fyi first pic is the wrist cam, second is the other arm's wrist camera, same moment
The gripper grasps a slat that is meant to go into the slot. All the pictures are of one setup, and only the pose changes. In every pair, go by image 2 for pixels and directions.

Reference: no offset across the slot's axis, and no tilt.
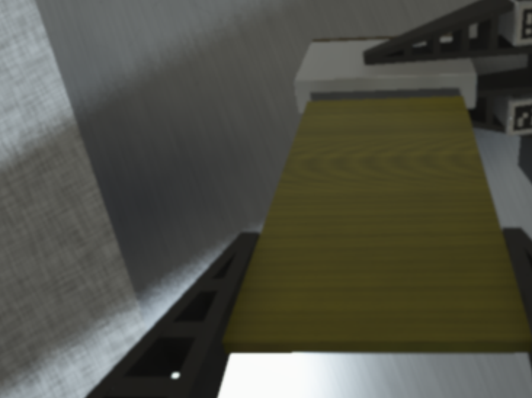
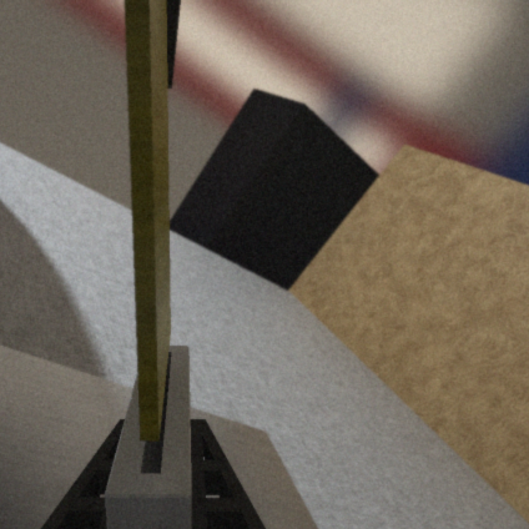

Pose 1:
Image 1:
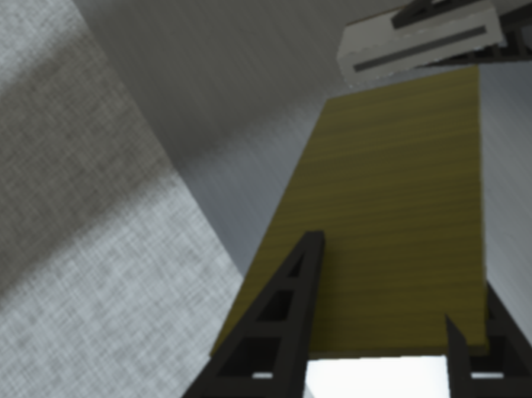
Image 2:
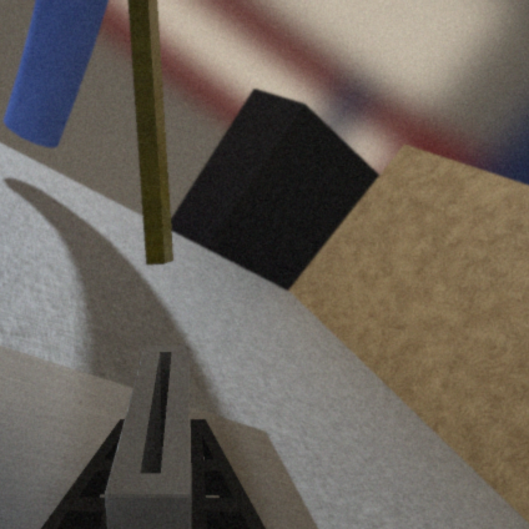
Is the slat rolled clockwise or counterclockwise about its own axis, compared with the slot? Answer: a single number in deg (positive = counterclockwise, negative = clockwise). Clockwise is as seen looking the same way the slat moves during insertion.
+1

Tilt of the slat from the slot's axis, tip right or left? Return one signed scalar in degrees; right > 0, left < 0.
+3

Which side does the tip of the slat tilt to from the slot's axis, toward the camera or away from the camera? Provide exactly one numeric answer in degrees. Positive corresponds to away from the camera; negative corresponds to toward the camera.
-9

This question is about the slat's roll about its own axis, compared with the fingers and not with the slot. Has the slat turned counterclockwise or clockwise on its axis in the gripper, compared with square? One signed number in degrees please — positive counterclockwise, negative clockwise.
+17
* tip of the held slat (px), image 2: (163, 262)
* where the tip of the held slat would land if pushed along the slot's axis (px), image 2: (165, 381)
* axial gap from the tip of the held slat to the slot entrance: 32 mm

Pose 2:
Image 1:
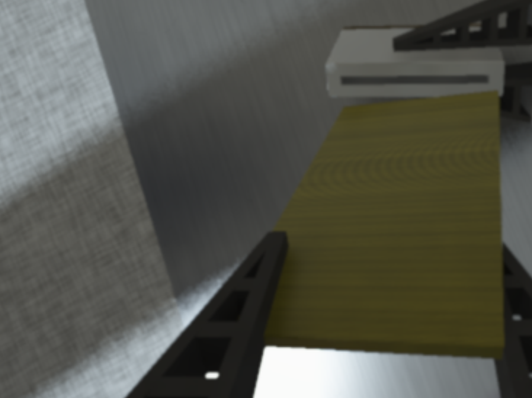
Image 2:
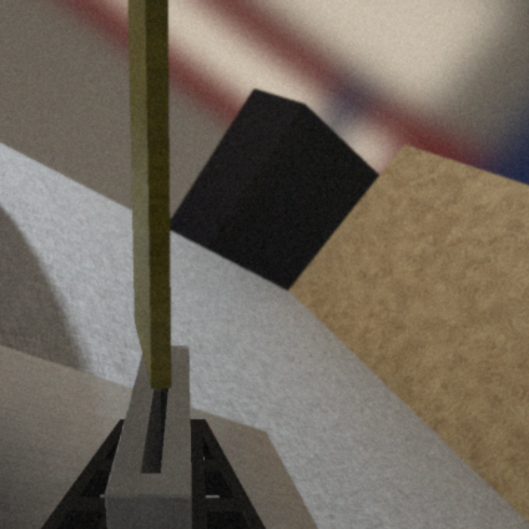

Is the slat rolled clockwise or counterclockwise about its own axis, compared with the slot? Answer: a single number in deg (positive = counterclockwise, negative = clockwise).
+10

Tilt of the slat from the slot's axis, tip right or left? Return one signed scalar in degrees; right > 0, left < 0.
-1

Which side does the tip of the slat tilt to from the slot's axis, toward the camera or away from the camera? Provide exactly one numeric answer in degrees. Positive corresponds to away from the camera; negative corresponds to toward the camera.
-7

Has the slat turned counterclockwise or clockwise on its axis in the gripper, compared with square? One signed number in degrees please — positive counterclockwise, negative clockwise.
+10
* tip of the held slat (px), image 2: (147, 346)
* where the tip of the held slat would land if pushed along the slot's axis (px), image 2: (149, 399)
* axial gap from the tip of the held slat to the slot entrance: 14 mm

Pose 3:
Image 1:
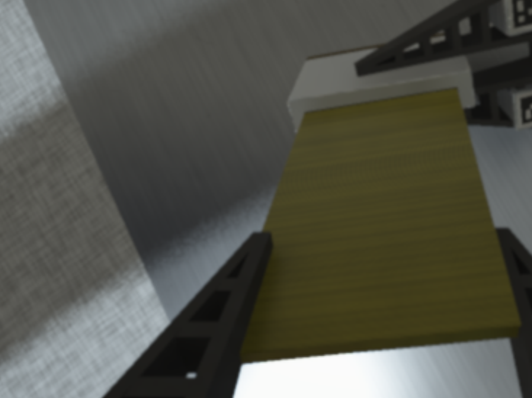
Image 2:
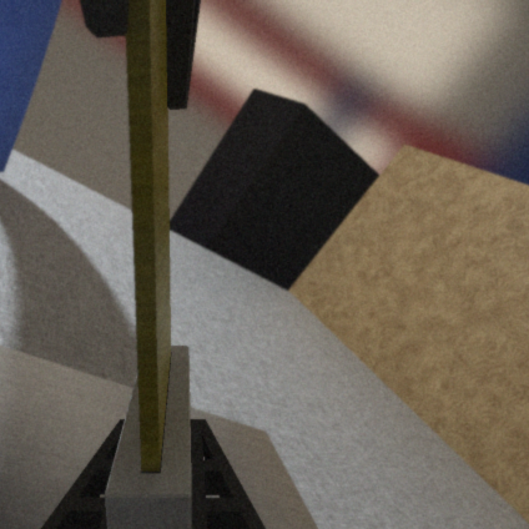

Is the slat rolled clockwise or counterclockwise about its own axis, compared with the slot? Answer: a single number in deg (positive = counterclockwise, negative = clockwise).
0

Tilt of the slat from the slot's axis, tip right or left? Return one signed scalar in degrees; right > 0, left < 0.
0

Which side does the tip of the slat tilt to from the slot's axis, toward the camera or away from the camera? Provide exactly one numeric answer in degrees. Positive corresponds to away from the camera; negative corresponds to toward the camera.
0

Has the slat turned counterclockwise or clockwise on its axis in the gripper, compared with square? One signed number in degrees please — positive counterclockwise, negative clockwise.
+8
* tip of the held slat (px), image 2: (160, 395)
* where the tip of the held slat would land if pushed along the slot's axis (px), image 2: (160, 395)
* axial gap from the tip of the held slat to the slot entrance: 0 mm
